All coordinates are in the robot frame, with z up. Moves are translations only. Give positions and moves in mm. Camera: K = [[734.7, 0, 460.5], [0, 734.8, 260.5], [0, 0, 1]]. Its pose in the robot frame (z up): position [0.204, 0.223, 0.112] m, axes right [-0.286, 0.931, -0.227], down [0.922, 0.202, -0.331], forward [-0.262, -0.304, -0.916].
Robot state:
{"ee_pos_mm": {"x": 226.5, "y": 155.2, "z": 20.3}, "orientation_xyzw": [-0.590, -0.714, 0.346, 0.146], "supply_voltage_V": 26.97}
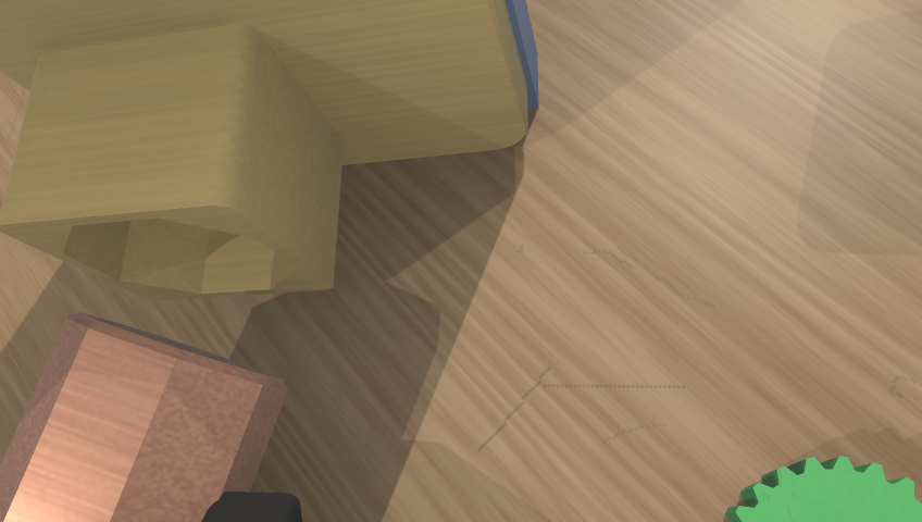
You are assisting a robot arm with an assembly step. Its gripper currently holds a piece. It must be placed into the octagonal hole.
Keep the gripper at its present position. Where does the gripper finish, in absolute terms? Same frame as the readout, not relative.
{"x": 226.5, "y": 155.2, "z": 20.3}

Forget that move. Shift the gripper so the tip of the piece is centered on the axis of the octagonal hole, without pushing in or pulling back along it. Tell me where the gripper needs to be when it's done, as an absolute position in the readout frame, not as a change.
{"x": 226.7, "y": 154.6, "z": 22.8}
